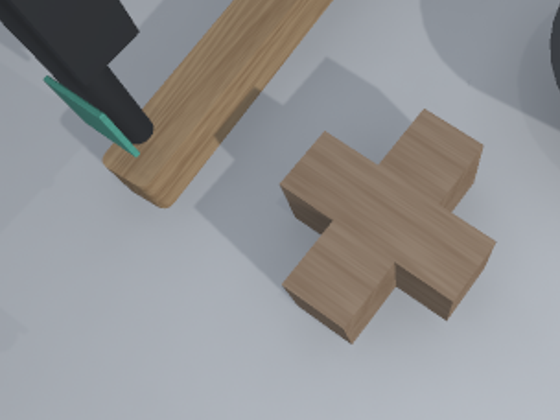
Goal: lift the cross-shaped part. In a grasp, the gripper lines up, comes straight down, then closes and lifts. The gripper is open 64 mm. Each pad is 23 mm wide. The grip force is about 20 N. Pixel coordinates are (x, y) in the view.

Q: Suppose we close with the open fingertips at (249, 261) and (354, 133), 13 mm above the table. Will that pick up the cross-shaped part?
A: Yes
